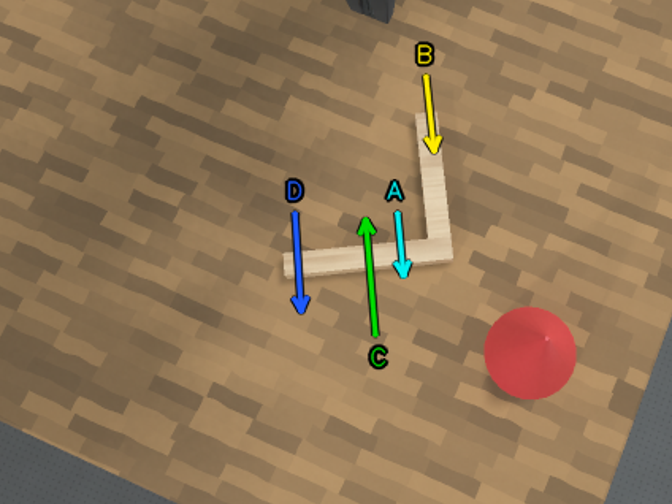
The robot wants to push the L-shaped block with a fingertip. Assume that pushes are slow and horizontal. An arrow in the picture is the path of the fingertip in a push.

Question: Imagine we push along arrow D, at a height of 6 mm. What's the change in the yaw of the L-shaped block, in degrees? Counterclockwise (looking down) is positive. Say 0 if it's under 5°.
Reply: 26
